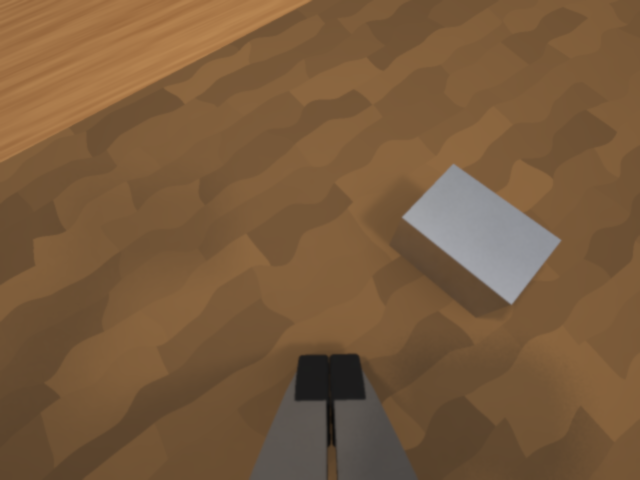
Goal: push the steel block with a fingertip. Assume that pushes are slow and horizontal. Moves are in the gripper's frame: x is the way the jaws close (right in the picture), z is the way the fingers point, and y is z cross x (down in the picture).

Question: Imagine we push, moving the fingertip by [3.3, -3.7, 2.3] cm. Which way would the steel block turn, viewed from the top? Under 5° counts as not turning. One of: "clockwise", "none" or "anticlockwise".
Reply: clockwise

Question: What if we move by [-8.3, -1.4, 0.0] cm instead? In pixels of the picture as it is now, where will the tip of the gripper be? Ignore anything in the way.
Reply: [52, 337]

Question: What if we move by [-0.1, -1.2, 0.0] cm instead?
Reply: [324, 337]

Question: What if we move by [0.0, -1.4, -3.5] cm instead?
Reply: [330, 406]

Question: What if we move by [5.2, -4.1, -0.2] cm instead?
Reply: [515, 236]
